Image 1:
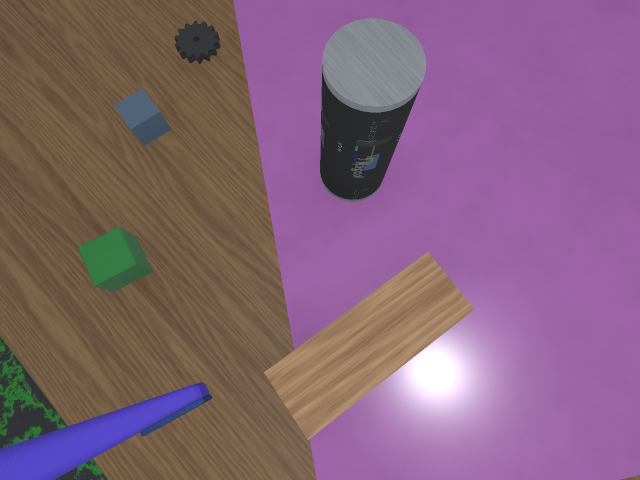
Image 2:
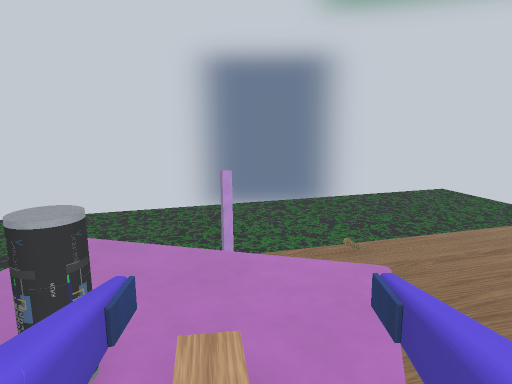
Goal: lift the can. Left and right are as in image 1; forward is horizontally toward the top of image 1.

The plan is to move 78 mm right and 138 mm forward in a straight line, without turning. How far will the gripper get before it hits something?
About 148 mm
